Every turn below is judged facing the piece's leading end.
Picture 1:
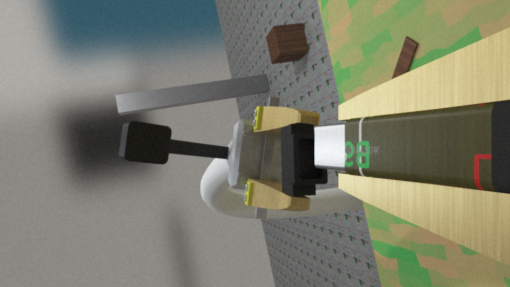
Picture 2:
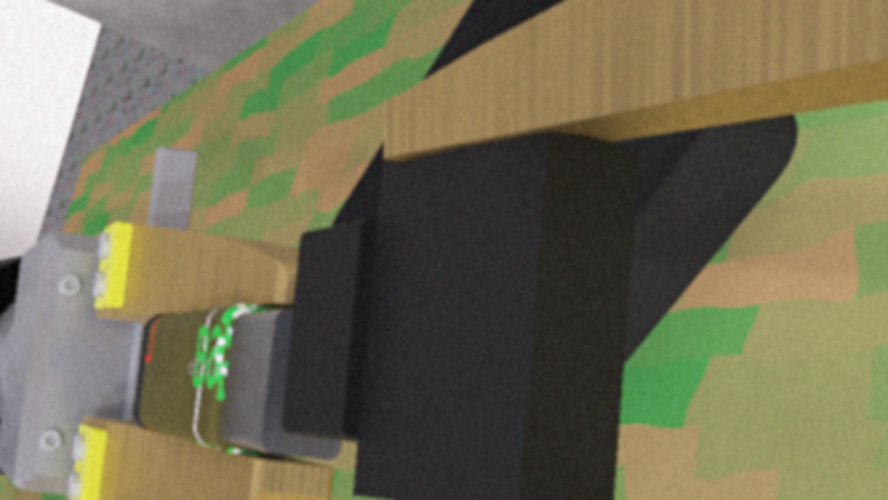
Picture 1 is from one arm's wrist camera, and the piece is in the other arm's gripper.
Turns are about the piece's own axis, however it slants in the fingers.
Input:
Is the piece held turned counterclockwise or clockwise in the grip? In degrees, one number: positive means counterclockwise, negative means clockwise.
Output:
8
